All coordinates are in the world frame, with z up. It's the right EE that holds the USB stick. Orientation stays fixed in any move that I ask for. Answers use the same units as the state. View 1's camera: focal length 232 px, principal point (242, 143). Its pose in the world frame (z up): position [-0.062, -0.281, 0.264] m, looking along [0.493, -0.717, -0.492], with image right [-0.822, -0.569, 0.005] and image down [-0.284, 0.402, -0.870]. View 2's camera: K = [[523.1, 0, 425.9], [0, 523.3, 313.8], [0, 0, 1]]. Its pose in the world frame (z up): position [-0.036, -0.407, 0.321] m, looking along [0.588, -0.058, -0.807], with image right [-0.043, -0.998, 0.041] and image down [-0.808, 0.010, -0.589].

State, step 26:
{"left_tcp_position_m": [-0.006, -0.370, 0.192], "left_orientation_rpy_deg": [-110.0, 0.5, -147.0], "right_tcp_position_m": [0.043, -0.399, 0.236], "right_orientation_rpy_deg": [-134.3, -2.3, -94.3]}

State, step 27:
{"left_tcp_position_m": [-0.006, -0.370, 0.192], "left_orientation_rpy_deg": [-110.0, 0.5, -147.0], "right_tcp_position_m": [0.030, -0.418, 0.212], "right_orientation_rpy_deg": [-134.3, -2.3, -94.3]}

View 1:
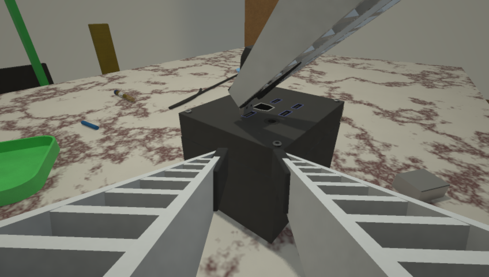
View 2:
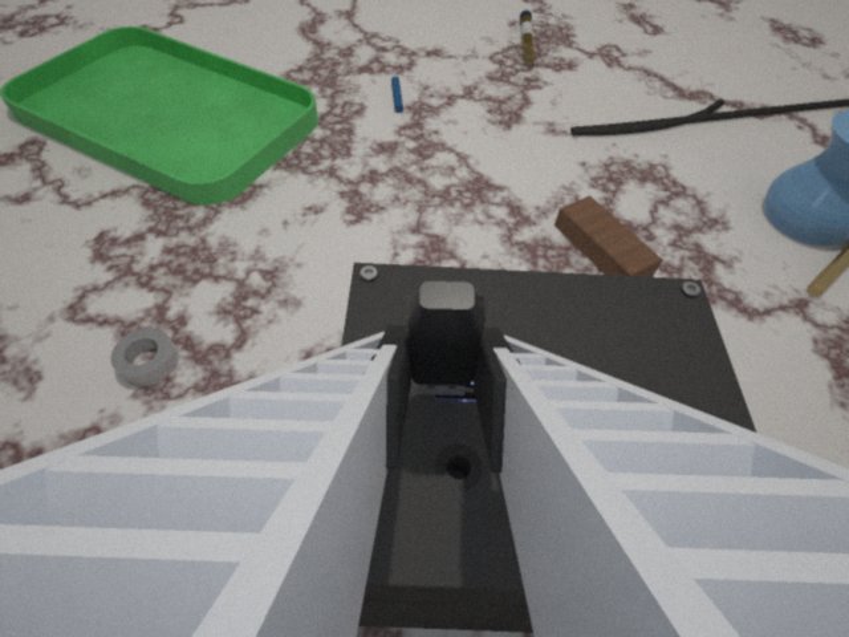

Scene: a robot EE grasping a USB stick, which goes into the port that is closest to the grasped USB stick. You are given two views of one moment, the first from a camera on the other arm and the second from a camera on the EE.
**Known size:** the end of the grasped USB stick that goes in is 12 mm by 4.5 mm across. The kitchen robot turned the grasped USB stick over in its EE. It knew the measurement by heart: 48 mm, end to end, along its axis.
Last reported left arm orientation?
[-110.0, 0.5, -147.0]
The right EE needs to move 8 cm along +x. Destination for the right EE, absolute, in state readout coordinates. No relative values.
[0.110, -0.418, 0.212]
